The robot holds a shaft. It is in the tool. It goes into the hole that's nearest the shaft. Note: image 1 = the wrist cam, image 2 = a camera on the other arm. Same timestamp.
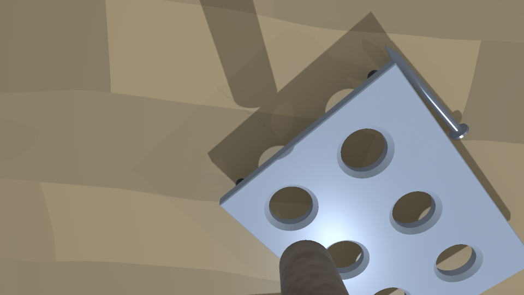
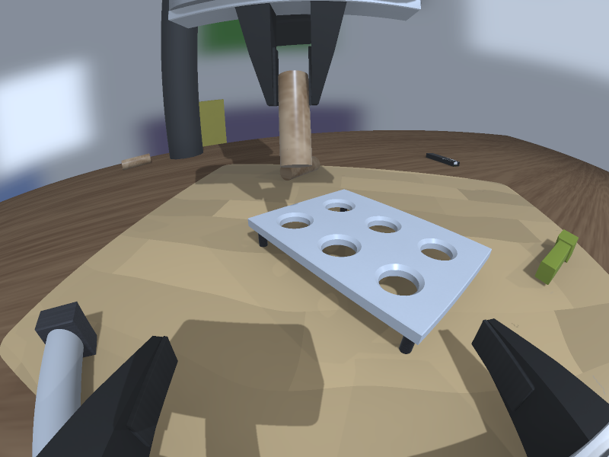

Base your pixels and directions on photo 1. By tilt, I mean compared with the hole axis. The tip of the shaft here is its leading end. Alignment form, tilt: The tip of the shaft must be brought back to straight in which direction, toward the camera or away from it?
The tip must be brought back 20° toward the camera.

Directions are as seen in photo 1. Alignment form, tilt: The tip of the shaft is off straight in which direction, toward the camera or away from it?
The tip is off straight by 20° away from the camera.

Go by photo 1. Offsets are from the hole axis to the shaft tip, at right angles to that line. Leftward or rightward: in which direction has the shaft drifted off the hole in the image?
Rightward

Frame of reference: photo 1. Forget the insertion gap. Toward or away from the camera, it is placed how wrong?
Too far away from the camera

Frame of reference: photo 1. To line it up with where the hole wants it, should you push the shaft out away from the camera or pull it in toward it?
Pull in
